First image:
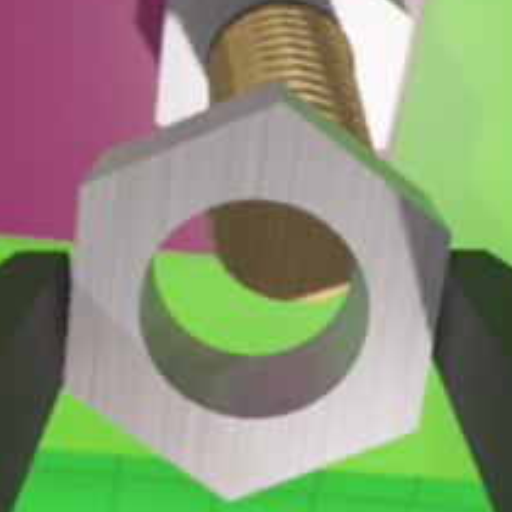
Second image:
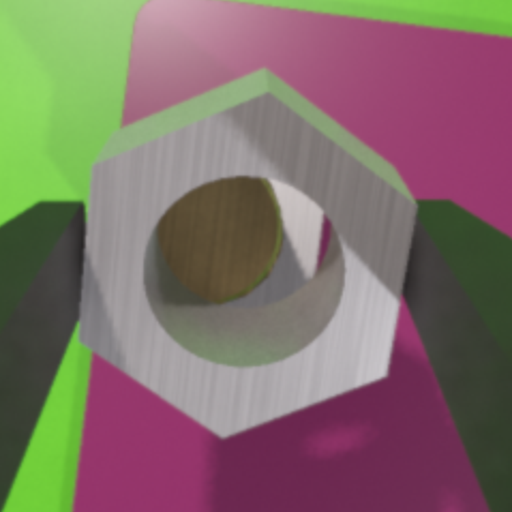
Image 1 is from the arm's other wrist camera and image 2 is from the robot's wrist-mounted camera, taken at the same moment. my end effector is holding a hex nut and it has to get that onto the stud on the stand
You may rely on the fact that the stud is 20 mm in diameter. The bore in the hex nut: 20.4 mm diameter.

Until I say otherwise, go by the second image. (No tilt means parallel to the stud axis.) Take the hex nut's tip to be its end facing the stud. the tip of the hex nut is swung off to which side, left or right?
left

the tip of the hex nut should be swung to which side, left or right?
right

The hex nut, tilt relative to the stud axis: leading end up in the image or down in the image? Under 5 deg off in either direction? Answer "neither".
up

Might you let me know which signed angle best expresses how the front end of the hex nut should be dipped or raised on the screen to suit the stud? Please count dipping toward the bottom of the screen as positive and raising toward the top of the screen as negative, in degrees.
+17.5°

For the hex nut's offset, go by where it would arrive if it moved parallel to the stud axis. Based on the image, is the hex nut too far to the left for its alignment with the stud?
No

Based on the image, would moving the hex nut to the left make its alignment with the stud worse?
No
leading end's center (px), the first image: (253, 260)
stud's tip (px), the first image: (300, 231)
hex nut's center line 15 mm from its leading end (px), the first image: (254, 305)
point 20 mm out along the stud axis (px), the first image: (314, 346)
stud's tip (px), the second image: (203, 226)
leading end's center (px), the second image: (244, 226)
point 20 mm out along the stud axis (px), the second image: (190, 223)
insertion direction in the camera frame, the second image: [0.01, -0.01, 1.00]
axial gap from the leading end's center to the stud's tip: 5.5 mm
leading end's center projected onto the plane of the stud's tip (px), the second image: (245, 227)
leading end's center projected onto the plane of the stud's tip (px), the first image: (252, 232)
